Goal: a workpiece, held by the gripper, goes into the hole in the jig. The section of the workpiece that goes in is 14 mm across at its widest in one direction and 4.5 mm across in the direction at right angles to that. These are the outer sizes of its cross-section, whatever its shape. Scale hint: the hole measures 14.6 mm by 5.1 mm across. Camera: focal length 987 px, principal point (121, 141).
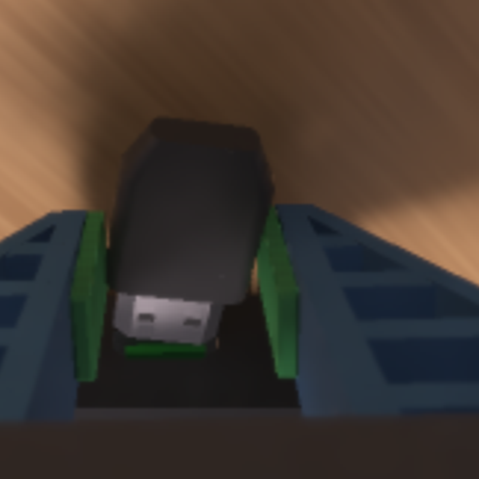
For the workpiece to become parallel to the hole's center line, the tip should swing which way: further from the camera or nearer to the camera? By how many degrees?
2.6° further
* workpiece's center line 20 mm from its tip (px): (188, 217)
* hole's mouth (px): (165, 344)
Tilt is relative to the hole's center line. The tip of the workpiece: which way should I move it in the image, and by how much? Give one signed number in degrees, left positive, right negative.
-10.6°
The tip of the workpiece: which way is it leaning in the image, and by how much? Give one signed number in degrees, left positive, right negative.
10.6°
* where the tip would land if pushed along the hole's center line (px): (165, 344)
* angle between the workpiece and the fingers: 72.3°
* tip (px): (164, 329)
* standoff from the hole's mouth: 3.1 mm
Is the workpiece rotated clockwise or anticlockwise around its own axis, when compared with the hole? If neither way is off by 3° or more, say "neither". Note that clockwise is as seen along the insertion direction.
neither
